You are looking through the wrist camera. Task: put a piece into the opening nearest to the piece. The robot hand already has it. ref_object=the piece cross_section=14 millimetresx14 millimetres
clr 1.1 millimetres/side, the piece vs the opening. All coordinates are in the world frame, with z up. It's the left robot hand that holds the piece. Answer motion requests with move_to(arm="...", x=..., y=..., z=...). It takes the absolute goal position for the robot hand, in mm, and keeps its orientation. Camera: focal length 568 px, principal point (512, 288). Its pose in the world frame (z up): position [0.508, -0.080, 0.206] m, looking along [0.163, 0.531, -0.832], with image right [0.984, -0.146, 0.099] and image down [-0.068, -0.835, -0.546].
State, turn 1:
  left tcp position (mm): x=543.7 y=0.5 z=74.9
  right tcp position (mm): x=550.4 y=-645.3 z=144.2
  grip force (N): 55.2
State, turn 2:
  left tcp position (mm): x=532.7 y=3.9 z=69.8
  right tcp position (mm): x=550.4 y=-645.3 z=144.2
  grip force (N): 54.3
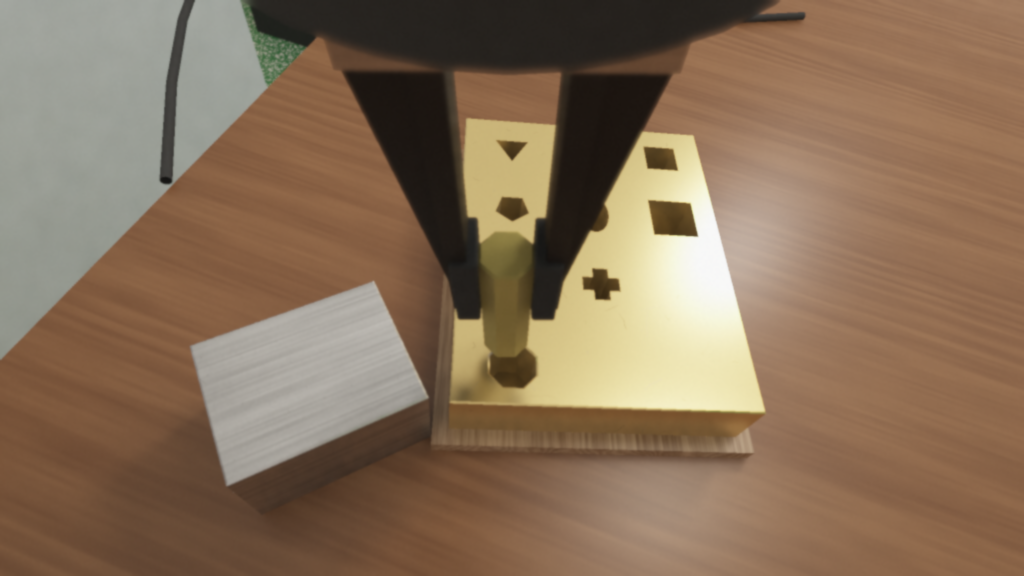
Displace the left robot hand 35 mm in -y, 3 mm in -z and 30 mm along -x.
move_to(arm="left", x=502.7, y=-31.1, z=66.8)
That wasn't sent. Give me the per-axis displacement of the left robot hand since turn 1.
x=-11.0 y=3.4 z=-5.1
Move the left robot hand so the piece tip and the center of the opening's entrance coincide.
move_to(arm="left", x=535.6, y=-0.9, z=58.8)
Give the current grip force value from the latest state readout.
54.3 N
